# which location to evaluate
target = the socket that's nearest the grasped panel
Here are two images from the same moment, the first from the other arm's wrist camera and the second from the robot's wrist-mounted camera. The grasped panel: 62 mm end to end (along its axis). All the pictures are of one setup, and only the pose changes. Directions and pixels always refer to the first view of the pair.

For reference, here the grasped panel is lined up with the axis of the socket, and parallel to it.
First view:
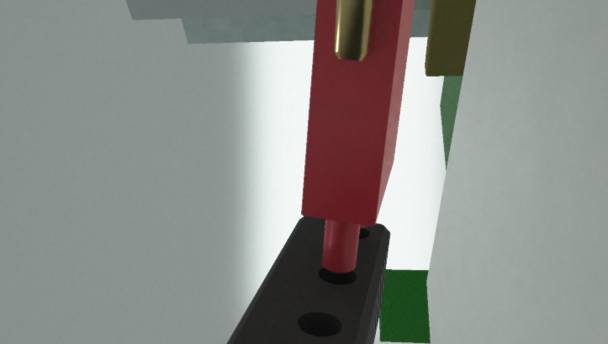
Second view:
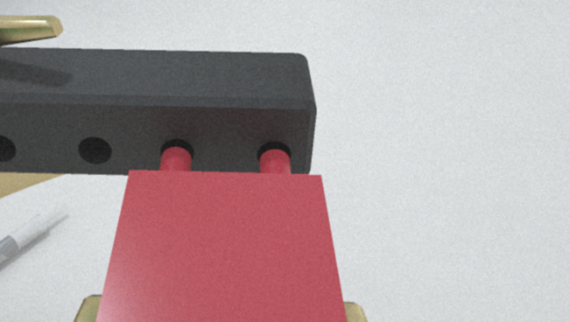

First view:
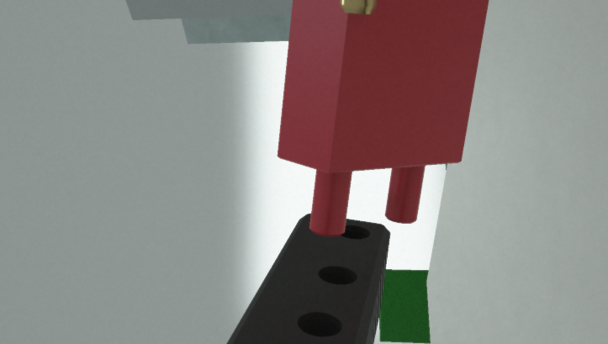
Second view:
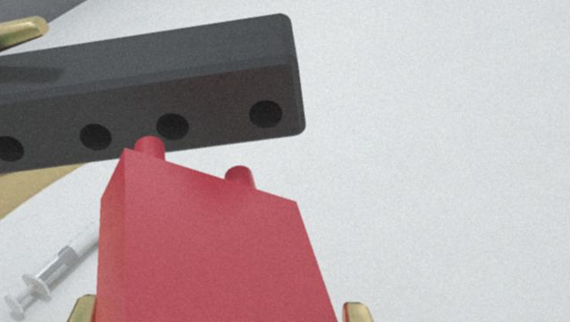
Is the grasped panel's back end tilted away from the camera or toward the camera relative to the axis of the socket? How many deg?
Away, 8.1 degrees
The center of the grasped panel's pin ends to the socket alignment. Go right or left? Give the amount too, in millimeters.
Left, 3.6 mm
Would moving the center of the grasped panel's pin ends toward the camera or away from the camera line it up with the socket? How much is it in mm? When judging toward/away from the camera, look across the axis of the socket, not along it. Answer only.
Away, 6.8 mm
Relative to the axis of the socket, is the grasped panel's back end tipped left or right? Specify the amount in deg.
Right, 1.3 degrees
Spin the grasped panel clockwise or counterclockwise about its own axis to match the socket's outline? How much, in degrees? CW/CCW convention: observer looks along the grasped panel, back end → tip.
Counterclockwise, 35.6 degrees
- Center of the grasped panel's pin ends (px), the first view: (365, 225)
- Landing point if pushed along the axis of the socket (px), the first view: (360, 267)
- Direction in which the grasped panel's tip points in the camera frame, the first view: [-0.10, 0.97, 0.24]

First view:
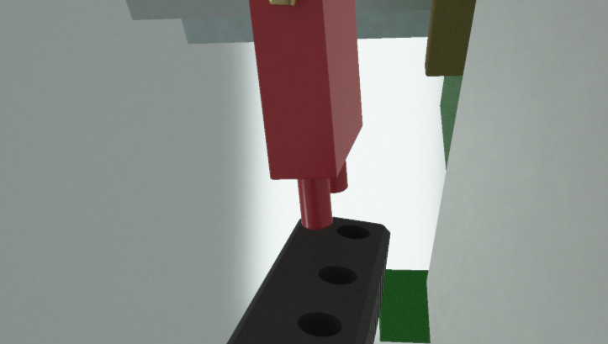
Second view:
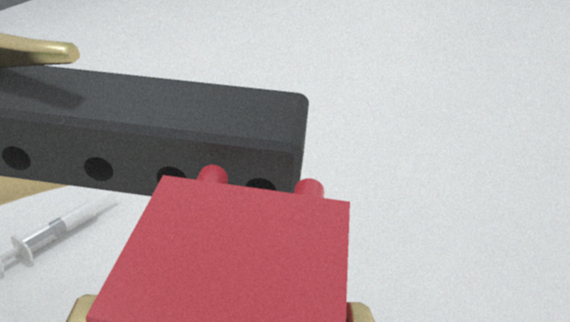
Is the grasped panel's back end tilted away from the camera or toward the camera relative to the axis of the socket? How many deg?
Away, 0.4 degrees
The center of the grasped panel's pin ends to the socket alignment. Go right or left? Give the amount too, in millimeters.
Right, 5.6 mm
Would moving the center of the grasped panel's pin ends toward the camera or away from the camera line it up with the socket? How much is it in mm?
Toward, 13.2 mm
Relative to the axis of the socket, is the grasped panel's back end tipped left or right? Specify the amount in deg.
Left, 9.6 degrees
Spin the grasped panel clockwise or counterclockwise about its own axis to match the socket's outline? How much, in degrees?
0.0 degrees
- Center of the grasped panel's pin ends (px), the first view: (326, 205)
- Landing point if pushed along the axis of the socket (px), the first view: (324, 226)
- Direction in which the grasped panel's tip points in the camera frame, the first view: [0.11, 0.93, 0.34]
